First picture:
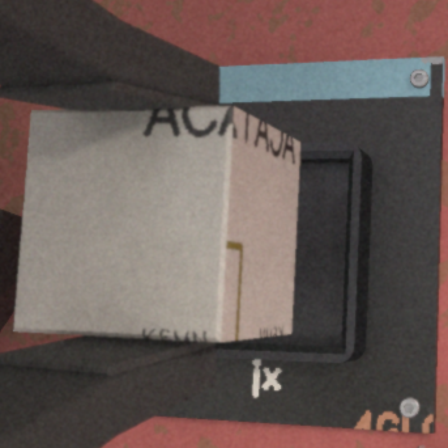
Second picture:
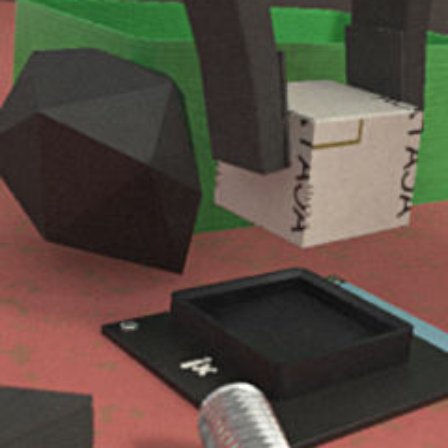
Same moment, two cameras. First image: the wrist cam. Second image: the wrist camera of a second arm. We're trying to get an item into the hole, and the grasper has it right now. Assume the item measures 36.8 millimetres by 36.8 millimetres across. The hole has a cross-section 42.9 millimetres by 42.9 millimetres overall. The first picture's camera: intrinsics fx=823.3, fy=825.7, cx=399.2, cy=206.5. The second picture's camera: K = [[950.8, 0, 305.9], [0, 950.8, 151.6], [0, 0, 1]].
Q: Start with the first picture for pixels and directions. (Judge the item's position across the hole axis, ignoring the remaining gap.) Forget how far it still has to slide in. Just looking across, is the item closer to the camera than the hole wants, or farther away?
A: closer
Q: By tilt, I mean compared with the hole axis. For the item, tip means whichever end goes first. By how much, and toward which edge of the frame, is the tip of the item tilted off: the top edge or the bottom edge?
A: 2° toward the top edge
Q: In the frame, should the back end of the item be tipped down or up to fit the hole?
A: up
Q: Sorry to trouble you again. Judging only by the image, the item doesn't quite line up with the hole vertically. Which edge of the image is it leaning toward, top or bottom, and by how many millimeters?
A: Top, 0.6 mm
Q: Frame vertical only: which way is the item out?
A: Toward the top
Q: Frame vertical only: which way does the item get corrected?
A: Toward the bottom
